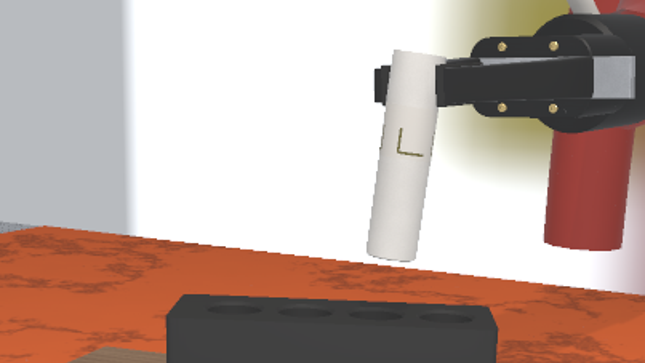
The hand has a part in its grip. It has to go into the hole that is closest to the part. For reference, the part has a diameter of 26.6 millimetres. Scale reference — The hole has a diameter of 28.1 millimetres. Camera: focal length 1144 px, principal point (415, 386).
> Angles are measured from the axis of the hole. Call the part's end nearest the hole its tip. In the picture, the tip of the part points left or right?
left
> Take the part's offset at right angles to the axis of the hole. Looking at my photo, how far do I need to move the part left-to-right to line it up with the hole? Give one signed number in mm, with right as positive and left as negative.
-6.5 mm
